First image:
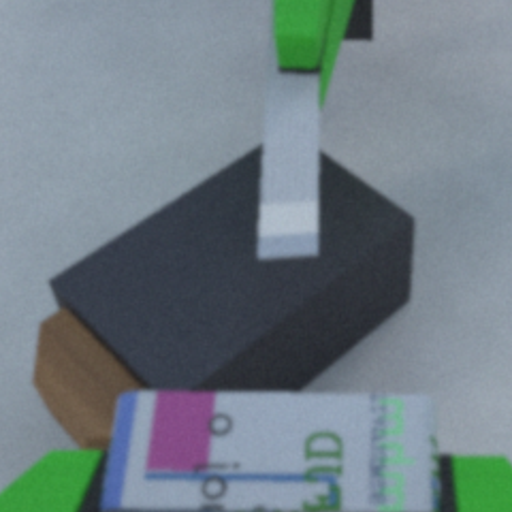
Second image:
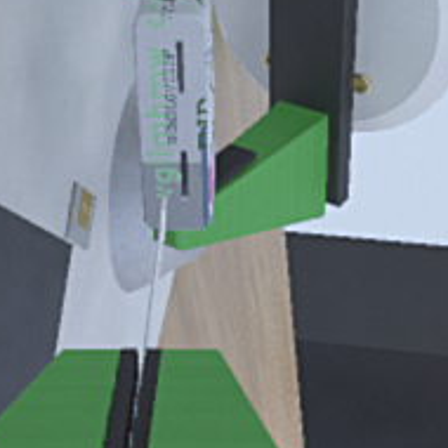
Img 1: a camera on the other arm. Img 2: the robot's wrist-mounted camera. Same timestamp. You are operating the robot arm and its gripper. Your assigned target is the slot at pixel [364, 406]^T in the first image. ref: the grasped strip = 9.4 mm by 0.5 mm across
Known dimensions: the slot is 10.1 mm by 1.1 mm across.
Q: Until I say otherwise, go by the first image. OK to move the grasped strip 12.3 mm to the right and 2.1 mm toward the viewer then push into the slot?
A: No. Tilt the grasped strip's back end 2 degrees to the right, pivoting on its tip. Twist it 6 degrees anticlockwise, as seen from its back end. Then make that move, and push it straight in.
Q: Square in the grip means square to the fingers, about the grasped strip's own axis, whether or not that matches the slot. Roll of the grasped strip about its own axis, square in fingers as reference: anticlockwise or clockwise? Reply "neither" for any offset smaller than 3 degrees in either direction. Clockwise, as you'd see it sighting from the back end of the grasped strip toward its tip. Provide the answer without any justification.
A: Clockwise
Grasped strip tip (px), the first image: (287, 256)
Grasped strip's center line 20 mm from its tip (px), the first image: (290, 154)
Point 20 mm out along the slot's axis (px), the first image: (366, 281)
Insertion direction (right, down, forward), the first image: [-0.02, 0.83, -0.55]
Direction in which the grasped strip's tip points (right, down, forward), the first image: [0.02, 0.83, -0.55]
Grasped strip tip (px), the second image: (164, 206)
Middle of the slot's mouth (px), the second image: (180, 68)
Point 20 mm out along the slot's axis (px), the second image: (171, 123)
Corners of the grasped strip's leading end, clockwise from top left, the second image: (164, 182), (168, 182), (164, 230), (161, 230)
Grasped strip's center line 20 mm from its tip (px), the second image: (154, 288)
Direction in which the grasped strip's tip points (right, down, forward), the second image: [0.03, -0.49, 0.87]
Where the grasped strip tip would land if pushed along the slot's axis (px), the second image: (175, 130)
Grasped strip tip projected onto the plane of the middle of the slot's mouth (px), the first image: (277, 408)
